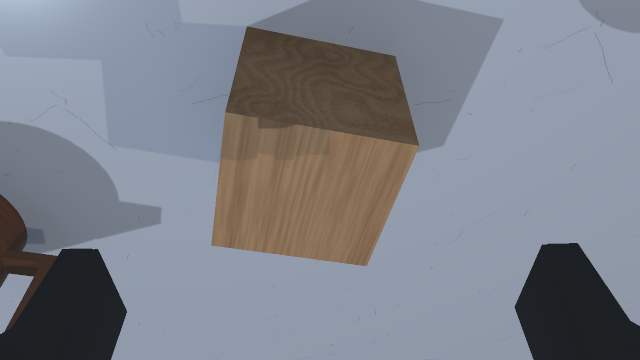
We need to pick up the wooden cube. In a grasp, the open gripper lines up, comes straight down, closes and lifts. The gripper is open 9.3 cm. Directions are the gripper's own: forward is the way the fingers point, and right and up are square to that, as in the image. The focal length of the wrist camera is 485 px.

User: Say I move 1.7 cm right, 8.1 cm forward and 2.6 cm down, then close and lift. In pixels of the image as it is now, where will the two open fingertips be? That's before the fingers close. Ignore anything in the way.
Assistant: (243, 151) and (484, 149)

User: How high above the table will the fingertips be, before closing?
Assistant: 3.6 cm

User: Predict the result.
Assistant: A finger hits the wooden cube on the way in.

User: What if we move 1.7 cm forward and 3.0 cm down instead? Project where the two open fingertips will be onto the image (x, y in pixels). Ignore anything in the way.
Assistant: (161, 296) and (479, 292)

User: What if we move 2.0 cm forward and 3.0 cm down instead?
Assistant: (163, 290) and (477, 286)
